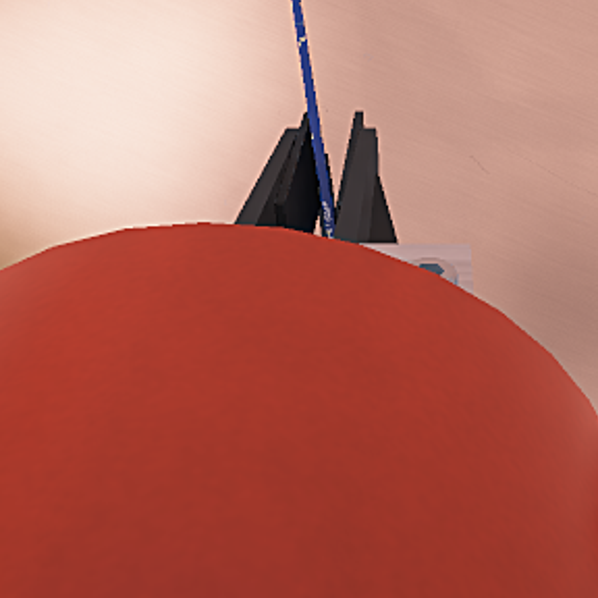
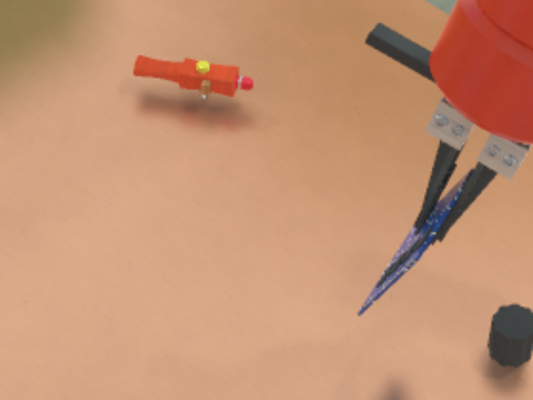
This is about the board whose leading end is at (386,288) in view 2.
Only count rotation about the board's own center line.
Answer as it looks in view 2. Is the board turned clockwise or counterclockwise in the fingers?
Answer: Clockwise
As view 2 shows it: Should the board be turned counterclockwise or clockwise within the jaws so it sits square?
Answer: Counterclockwise
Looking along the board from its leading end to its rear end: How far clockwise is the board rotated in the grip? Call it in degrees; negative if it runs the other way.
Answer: 11
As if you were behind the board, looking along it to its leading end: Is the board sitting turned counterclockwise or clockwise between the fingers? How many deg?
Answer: Counterclockwise, 11°
